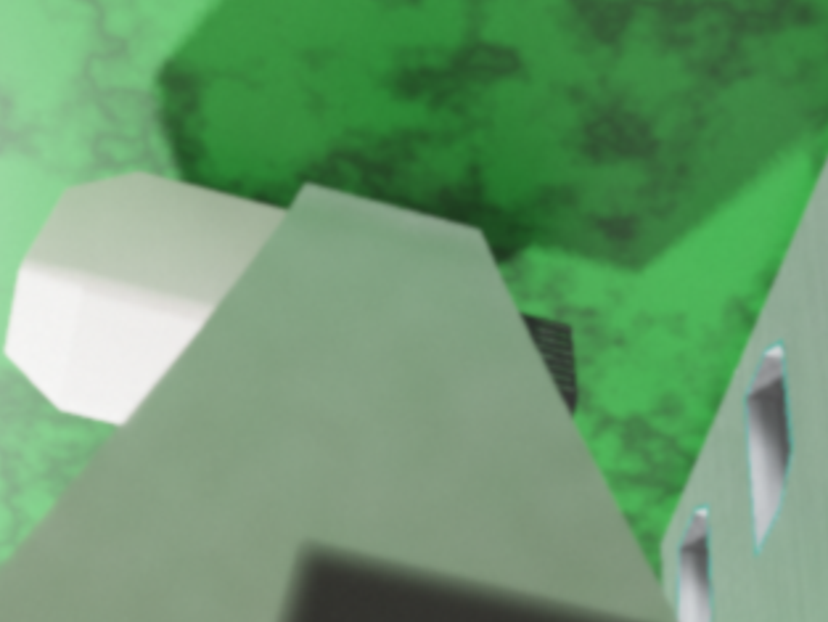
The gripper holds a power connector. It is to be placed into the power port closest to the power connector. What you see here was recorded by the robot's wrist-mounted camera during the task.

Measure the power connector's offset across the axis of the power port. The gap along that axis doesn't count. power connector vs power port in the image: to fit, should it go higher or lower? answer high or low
high
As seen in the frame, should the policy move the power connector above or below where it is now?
Above
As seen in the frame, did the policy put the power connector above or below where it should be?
Below
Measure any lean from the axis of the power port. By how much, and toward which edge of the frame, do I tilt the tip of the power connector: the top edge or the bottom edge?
3° toward the top edge
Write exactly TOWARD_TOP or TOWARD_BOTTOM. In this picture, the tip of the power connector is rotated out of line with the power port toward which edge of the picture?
TOWARD_BOTTOM
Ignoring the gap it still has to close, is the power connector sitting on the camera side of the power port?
No
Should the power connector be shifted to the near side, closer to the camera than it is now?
Yes
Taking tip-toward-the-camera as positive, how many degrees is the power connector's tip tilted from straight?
-2 degrees
